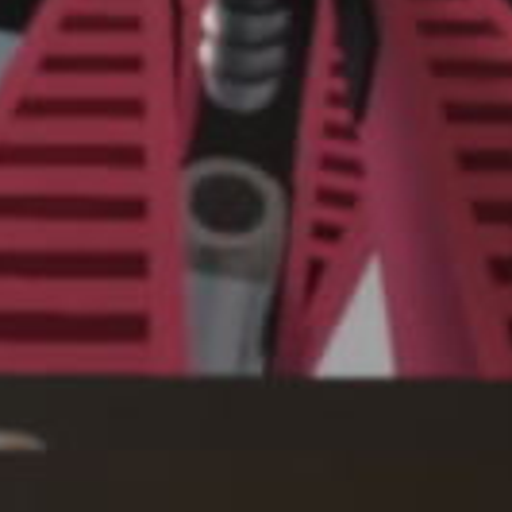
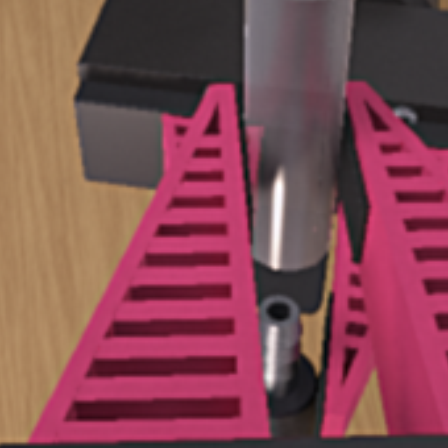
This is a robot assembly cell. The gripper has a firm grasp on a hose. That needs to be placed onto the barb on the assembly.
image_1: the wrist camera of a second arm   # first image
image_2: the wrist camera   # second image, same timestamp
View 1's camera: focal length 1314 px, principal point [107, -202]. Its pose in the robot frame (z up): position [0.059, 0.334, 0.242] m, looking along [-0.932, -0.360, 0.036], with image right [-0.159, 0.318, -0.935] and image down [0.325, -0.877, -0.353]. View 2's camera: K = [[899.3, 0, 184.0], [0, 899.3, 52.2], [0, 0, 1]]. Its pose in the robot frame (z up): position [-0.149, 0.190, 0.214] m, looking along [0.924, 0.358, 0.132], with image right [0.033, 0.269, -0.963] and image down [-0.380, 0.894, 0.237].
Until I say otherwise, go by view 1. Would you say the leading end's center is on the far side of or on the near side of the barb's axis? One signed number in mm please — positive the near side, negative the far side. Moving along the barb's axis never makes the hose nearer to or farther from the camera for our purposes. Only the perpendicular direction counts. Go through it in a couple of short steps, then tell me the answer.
Leading end at [227, 202], barb at [239, 86]
Gap along the axis ≈ 17.8 mm
Pushed straight on, it lands at [243, 65]
Its miss has a component of 21.0 px to the far side
Scale that way ≈ 7.88 px/mm
Offset = 21.0 / 7.88 = 2.7 mm
Final answer: -2.7
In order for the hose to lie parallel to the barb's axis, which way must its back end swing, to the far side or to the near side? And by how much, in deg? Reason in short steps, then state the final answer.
Leading end at [227, 202]
20 mm back along its center line: [210, 334]
If it were straight, that would be at [211, 334]
The difference has a component of 0.0 px to the far side
At about 8.26 px/mm, that's 0.0 / 8.26 = 0.0 mm
Its back end leans asin(0.0 / 20) = 0° that way
Final answer: 0°
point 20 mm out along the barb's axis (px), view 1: [221, 240]
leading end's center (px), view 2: [286, 237]
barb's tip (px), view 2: [279, 311]
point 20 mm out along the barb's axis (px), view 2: [285, 211]
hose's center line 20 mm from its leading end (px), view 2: [293, 118]
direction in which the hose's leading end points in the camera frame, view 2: [0.03, 0.82, 0.57]
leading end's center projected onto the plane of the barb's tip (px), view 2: [281, 326]
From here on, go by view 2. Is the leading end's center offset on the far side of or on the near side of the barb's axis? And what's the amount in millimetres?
2.6 mm to the near side
